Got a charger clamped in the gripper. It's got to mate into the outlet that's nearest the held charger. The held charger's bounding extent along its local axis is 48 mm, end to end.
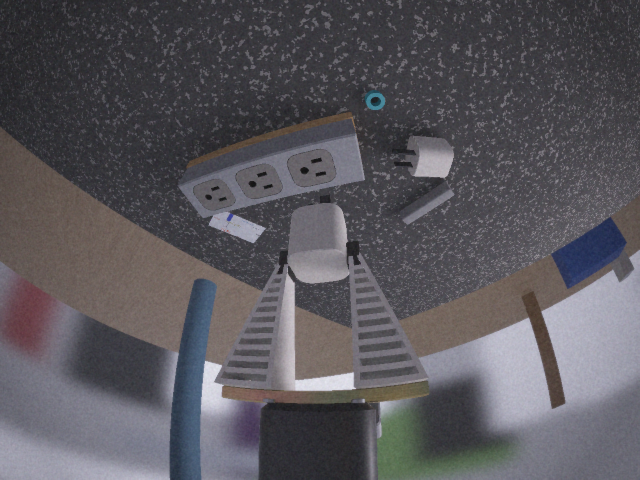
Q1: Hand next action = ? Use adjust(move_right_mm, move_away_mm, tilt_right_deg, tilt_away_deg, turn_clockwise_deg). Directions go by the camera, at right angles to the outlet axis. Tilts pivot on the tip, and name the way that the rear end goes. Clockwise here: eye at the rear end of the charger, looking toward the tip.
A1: adjust(-4.9, -0.8, 1, 0, -2)
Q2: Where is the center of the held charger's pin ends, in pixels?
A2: x=319, y=204
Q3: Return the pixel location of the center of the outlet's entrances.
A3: x=311, y=169
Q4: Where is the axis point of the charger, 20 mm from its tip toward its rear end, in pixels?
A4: x=319, y=227
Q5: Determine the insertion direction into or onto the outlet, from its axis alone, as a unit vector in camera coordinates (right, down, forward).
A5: [-0.02, -0.78, 0.63]
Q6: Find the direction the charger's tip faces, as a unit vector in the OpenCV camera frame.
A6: [0.00, -0.78, 0.62]
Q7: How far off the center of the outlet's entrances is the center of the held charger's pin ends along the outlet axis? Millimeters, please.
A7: 39 mm
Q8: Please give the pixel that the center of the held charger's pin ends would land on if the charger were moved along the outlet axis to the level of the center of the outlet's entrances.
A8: x=318, y=169
